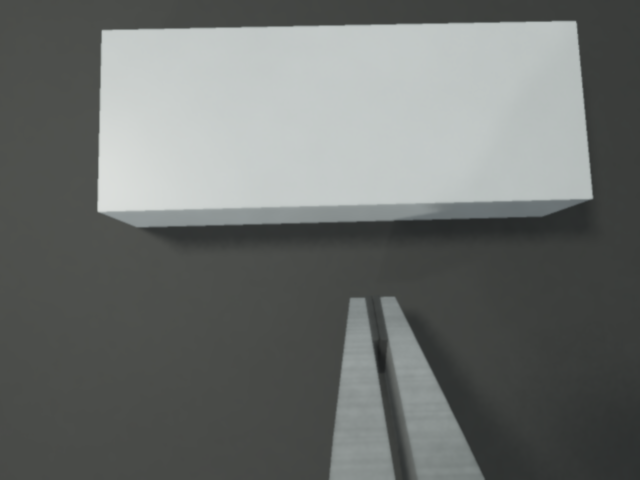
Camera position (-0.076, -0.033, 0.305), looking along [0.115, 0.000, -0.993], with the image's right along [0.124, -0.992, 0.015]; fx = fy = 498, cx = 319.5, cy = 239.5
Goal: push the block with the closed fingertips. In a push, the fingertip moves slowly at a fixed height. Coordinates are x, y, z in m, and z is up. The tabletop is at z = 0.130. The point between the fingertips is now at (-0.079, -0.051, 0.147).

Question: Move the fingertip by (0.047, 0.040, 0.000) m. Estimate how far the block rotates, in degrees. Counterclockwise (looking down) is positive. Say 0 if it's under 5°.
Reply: -20

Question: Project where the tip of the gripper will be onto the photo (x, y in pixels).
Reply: (264, 151)
